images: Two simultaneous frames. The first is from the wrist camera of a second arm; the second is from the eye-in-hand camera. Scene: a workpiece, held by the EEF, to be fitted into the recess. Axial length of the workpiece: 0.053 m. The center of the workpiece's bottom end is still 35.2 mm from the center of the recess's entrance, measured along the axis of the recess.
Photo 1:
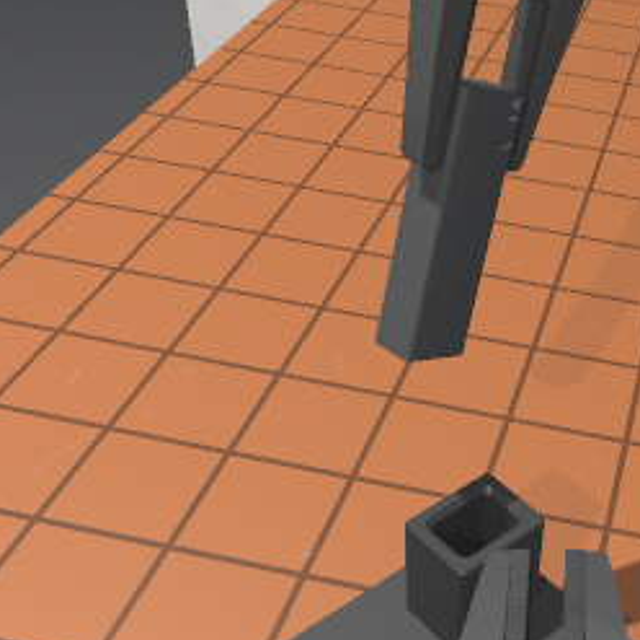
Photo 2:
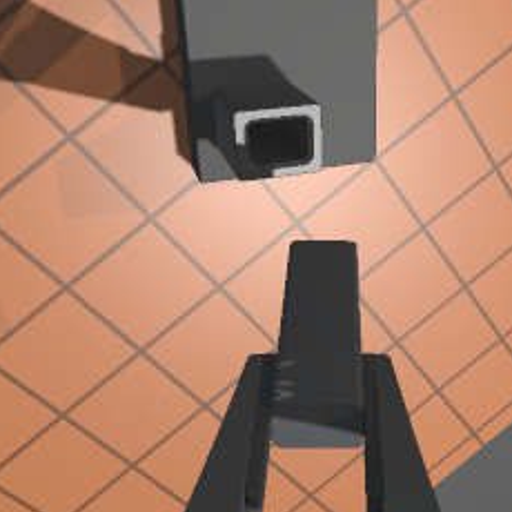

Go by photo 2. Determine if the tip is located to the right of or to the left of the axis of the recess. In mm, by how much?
0.5 mm right
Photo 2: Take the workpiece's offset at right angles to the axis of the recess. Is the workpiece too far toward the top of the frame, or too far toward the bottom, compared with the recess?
Too far toward the bottom
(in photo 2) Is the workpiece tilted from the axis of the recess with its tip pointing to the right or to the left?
Right
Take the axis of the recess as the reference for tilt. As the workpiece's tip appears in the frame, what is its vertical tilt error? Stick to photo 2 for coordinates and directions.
Tip tilted up
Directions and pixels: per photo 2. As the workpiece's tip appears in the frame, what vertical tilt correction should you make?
Tip tilted down
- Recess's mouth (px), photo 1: (475, 520)
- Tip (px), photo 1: (419, 348)
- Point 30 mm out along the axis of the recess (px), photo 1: (481, 415)
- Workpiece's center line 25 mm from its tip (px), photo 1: (445, 229)
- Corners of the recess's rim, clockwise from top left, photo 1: (427, 523), (486, 487), (523, 517), (464, 556)
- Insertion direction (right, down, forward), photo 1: [-0.09, 0.77, 0.64]
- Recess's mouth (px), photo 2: (279, 142)
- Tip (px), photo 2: (323, 260)
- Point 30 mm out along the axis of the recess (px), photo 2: (313, 178)
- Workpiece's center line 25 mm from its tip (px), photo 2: (321, 325)
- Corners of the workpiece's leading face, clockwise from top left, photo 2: (289, 240), (357, 240), (356, 279), (290, 279)
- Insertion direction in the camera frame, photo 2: [-0.33, -0.40, 0.86]
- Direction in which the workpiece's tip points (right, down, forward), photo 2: [0.01, -0.51, 0.86]
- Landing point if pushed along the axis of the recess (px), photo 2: (283, 207)
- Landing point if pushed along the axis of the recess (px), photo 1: (419, 473)
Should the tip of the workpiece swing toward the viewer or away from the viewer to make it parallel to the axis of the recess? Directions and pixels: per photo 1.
Away
